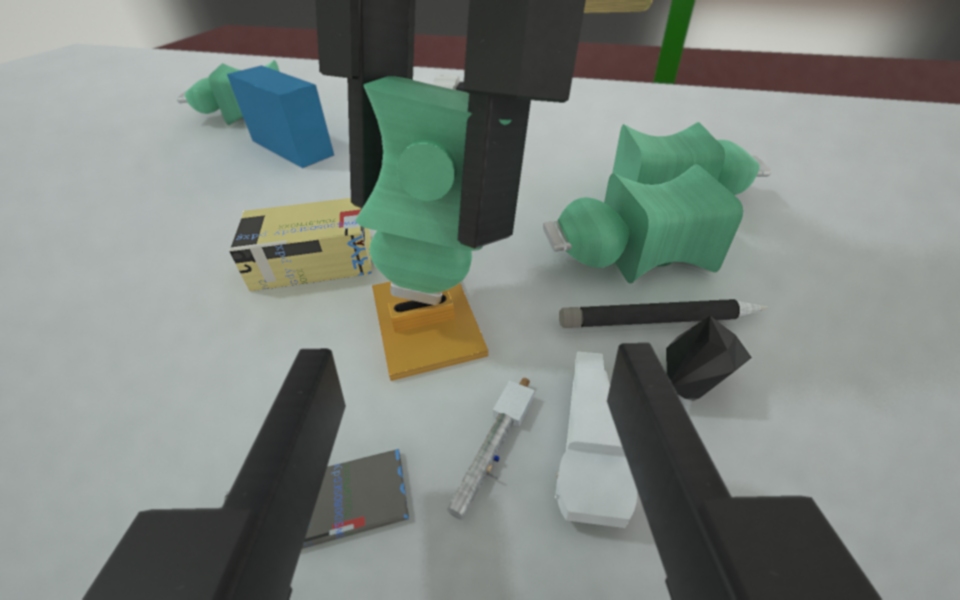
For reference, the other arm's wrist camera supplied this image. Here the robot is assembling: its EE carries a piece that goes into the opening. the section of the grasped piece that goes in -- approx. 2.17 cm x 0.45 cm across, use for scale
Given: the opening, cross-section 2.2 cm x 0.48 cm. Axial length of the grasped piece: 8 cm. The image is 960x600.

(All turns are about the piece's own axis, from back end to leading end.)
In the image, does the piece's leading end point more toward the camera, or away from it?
Away

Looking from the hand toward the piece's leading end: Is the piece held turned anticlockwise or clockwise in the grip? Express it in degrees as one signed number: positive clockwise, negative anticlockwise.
-34

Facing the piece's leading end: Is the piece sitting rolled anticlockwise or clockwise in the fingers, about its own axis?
Clockwise

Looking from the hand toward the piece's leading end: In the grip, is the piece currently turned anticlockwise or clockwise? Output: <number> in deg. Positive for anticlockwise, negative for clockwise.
34
